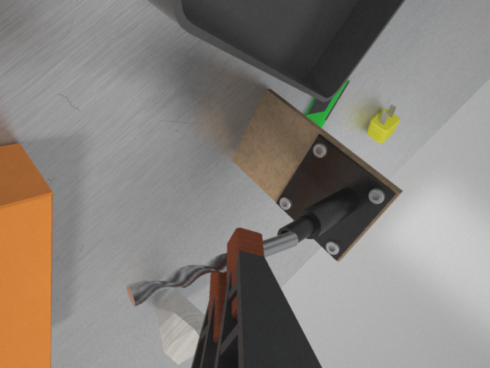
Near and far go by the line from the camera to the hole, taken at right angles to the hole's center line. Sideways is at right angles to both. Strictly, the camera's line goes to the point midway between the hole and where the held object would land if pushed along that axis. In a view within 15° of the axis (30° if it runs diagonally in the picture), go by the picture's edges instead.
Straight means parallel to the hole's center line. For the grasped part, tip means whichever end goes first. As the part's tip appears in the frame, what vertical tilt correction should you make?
Tip tilted up
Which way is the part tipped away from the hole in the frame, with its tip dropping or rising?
dropping
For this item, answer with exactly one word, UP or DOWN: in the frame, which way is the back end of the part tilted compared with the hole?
UP
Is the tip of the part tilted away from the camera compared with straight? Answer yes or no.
no
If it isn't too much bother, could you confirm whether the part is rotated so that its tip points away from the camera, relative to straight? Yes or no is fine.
No
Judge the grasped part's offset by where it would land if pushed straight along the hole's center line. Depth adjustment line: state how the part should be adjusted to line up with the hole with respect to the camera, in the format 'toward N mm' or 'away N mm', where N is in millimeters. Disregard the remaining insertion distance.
away 6.9 mm
